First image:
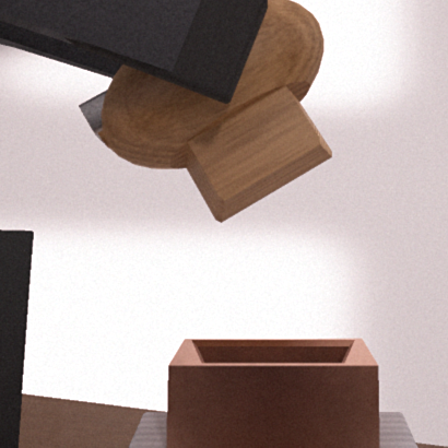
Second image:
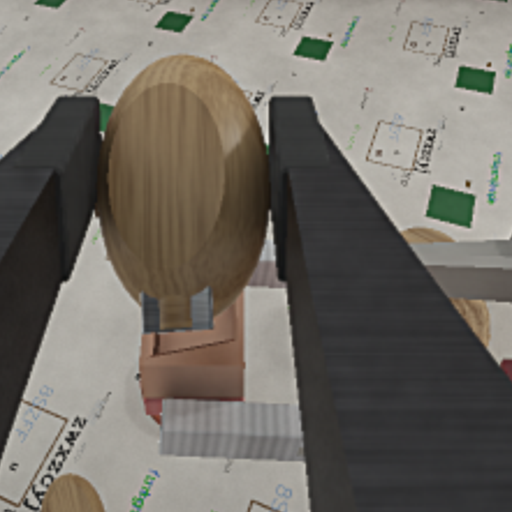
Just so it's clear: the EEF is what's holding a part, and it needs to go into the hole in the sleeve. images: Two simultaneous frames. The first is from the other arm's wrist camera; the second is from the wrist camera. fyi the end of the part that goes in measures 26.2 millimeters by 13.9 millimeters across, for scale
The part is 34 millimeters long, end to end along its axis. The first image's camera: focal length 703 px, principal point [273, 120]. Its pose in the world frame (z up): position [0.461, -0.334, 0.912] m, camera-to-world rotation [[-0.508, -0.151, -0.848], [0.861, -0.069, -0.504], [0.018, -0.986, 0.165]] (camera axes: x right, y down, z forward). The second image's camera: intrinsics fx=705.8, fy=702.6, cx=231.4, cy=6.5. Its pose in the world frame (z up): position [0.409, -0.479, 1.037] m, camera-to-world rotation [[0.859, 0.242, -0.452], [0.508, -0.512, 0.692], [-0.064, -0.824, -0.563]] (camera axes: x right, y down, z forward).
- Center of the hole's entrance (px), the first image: [273, 350]
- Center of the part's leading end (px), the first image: [275, 181]
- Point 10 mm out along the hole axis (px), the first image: [273, 296]
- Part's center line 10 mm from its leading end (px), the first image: [248, 137]
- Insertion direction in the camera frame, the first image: [0.00, 0.99, -0.10]
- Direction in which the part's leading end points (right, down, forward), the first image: [0.51, 0.80, -0.31]
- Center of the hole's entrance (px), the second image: [195, 289]
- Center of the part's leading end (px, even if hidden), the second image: [216, 199]
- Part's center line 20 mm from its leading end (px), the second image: [188, 183]
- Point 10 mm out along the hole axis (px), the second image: [194, 263]
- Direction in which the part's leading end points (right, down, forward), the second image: [0.23, 0.39, 0.89]
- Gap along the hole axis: 31.5 mm
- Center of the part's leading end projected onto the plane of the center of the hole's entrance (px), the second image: [217, 287]
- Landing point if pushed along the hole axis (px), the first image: [275, 357]

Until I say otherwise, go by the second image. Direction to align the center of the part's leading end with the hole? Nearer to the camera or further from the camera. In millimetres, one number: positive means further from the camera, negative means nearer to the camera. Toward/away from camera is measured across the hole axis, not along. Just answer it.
-0.1

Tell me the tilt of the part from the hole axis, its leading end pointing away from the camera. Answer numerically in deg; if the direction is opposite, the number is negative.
31

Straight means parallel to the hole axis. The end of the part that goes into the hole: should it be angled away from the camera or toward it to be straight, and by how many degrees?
Toward the camera, 31°

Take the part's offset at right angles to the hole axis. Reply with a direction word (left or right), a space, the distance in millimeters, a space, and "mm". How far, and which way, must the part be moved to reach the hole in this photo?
left 5.2 mm

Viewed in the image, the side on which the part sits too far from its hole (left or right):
Right

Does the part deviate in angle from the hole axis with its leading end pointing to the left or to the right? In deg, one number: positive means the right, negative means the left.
15

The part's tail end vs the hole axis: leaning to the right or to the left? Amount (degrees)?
15 deg left

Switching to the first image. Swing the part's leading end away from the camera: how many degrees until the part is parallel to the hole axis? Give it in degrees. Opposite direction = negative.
15
